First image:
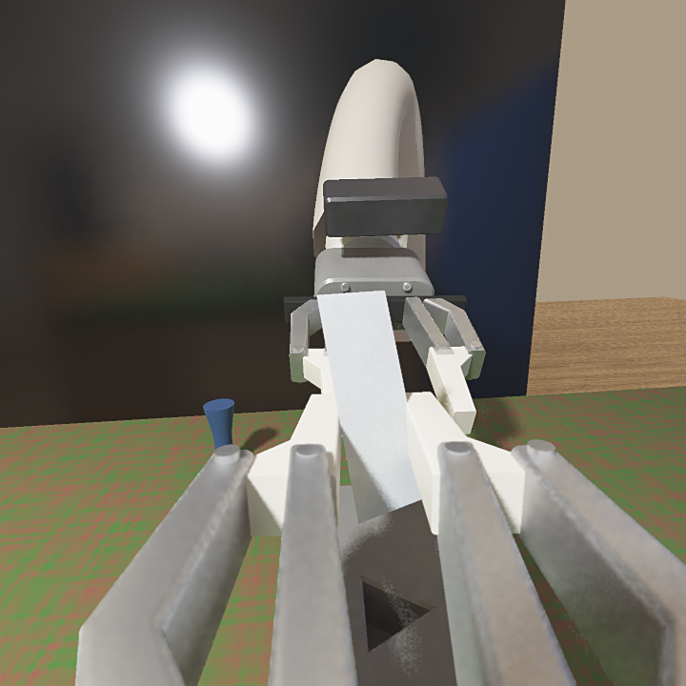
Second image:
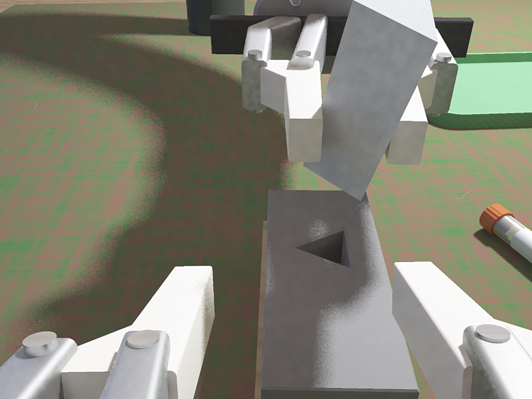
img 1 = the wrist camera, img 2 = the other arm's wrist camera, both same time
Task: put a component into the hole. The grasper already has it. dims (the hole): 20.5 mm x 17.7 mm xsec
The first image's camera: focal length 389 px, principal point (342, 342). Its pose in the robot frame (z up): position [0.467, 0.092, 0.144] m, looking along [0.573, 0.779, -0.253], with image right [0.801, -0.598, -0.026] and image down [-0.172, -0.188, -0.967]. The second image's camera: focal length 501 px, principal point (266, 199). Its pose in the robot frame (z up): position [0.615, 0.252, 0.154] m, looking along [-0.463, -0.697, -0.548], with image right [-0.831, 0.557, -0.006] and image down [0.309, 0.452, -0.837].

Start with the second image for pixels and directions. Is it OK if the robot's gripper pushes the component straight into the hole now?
Not yet. Swing the component's tail end 11° left and 19° away from the camera, pivoting on its tip. Turn it 2° counterclockwise, as seen from its tail end. Shift the component 1.5 mm left and 2.5 mm away from the camera. Then push it straight in.
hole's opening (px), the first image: (386, 609)
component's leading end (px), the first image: (381, 505)
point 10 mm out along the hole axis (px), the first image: (387, 579)
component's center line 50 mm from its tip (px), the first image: (345, 314)
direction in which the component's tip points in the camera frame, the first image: [0.18, 0.98, -0.09]
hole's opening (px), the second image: (329, 246)
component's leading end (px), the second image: (340, 171)
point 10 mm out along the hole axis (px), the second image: (331, 221)
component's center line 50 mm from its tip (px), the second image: (399, 27)
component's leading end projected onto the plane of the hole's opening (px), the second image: (333, 251)
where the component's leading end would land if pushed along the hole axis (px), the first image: (381, 600)

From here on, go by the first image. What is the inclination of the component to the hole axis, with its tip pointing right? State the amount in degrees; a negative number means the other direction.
11

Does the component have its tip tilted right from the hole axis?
yes
